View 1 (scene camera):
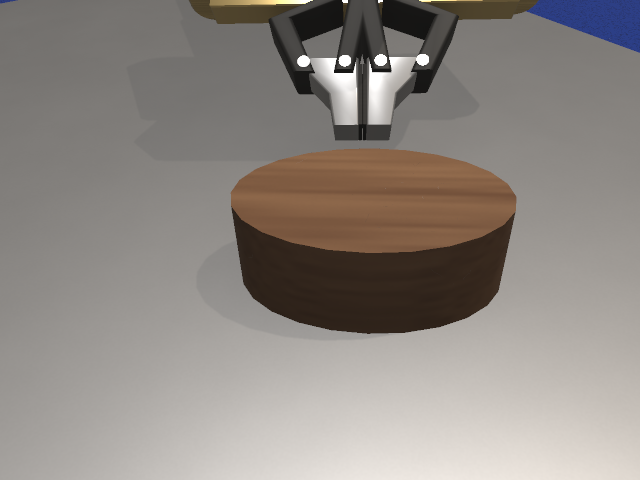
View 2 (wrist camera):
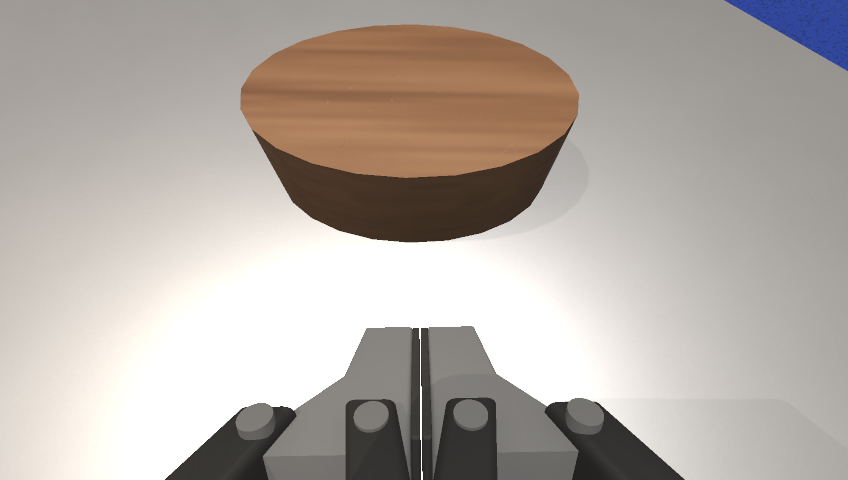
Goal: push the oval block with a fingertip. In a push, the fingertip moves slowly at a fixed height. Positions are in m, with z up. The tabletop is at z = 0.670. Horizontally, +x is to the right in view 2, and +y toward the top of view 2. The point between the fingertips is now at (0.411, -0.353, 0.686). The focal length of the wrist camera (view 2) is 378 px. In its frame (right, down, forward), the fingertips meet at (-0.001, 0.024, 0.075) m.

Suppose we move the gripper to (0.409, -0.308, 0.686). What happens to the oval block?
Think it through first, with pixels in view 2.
The push goes from (420, 359) to (416, 173).
In view 2, it goes mostly up.
The center of mass is at (411, 135).
The push's line passes through the center of mass.
Pushing up, through the center of mass, slides it with almost no turn.
Answer: It slides along with almost no turn.
